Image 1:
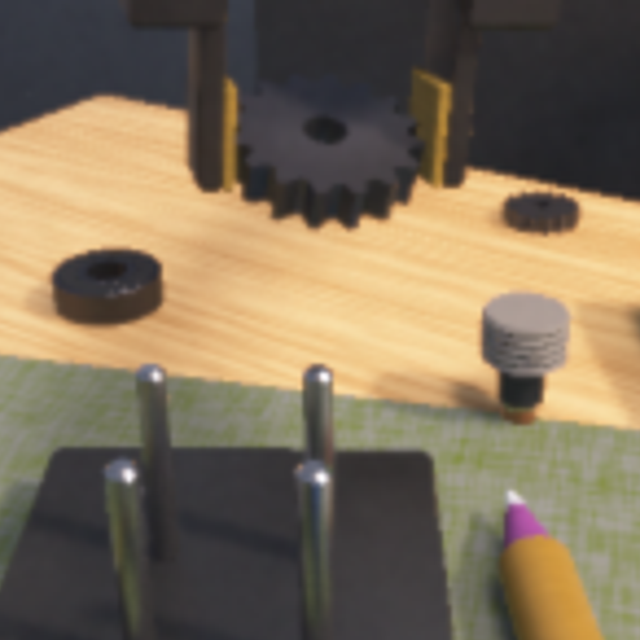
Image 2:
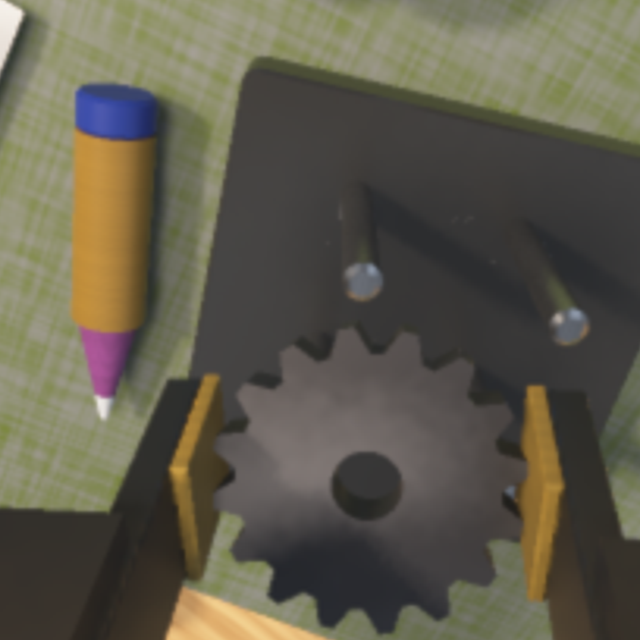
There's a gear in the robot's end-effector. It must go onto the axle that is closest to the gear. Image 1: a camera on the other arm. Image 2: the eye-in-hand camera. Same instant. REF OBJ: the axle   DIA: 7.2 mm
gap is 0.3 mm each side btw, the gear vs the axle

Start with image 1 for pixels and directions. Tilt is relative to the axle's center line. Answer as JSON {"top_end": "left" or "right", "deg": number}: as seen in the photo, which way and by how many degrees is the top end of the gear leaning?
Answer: {"top_end": "right", "deg": 8}
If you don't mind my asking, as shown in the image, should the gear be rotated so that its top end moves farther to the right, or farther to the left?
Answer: Its top end should move 8° farther to the left.
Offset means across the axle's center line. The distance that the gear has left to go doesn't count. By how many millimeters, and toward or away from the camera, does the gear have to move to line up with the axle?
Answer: 4.0 mm away from the camera.
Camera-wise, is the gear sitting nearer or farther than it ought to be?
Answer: nearer
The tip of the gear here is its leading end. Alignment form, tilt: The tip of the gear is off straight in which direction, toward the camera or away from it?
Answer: The tip is off straight by 17° away from the camera.
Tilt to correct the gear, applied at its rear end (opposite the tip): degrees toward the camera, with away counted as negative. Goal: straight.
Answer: -17°
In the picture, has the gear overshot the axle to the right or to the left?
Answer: It has overshot to the right.
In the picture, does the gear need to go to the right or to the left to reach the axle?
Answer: It needs to go to the left.
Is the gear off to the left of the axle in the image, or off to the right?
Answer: It's off to the right.
